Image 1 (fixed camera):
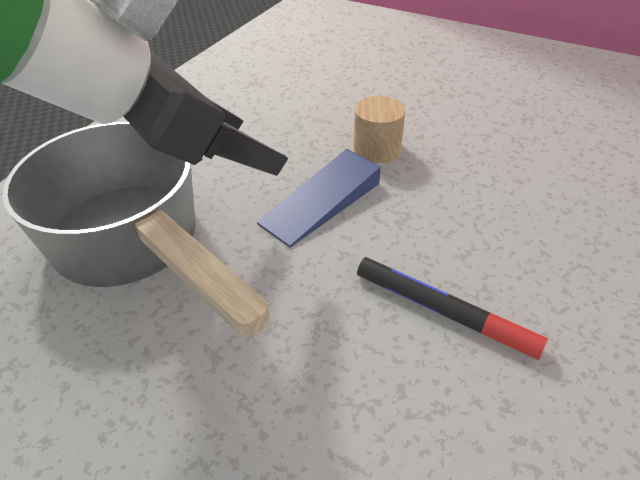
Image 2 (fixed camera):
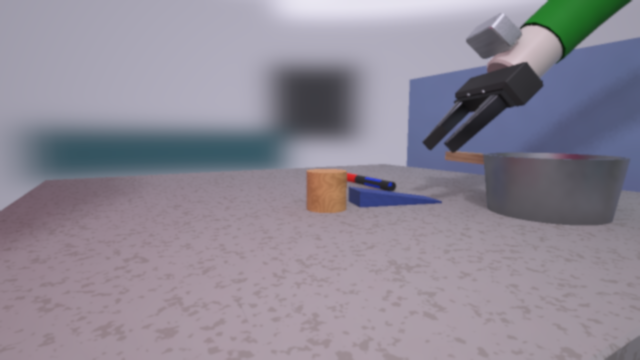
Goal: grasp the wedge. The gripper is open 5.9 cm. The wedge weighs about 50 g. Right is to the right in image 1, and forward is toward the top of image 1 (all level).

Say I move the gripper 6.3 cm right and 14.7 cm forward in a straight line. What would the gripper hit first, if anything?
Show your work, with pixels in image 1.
Path of the gripper's tip: [258, 146] to [335, 57]
Height above the table: 7.3 cm to 7.3 cm
Nothing is in the way.
Answer: Nothing
